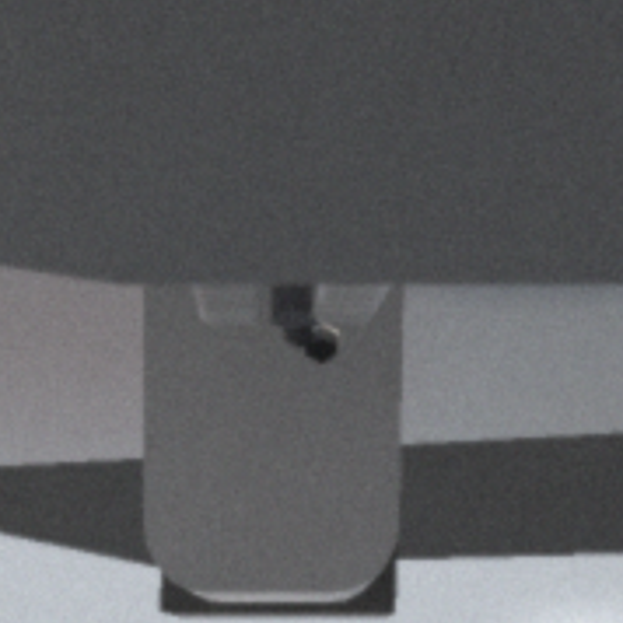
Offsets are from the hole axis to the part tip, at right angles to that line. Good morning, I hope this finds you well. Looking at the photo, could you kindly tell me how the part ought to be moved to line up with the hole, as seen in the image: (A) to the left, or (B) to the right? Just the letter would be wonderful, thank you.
B
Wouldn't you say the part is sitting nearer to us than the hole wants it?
No
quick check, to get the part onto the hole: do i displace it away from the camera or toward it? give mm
toward the camera, 1.2 mm
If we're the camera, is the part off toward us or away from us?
away from us
